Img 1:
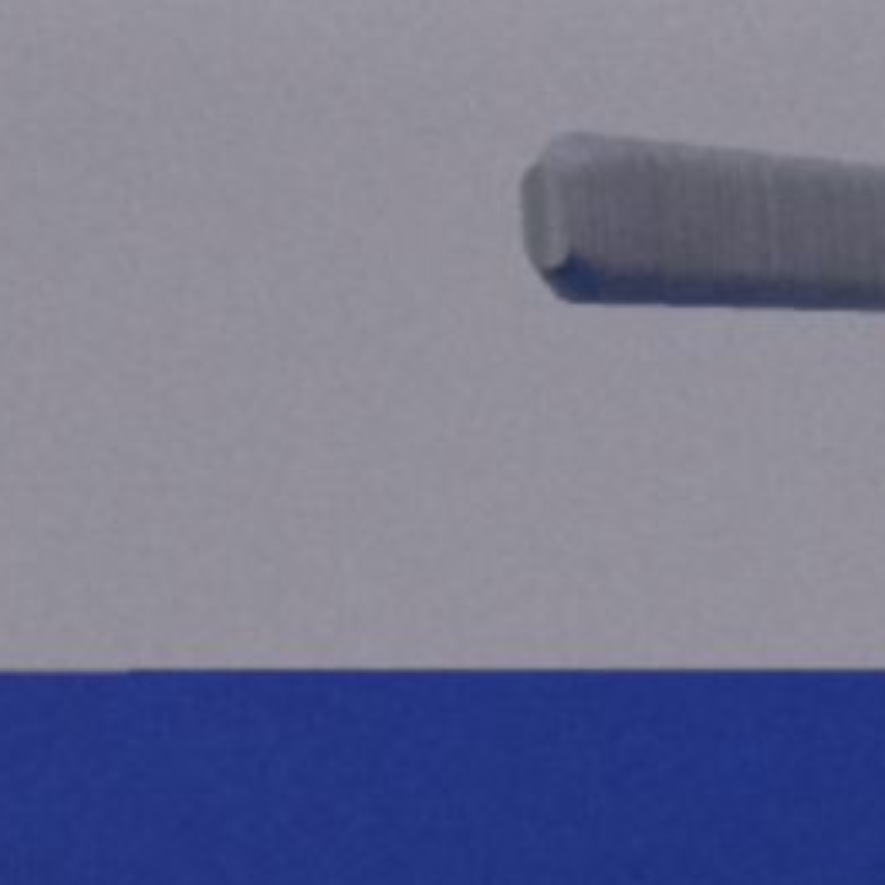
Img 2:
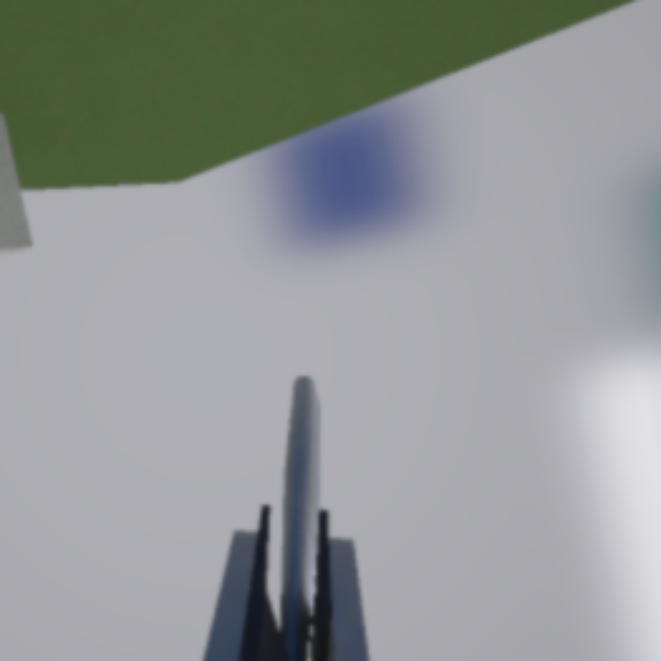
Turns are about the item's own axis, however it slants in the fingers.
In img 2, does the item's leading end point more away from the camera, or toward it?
Away

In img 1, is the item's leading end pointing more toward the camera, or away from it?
Toward

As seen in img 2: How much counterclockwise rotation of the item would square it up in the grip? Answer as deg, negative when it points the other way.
-18
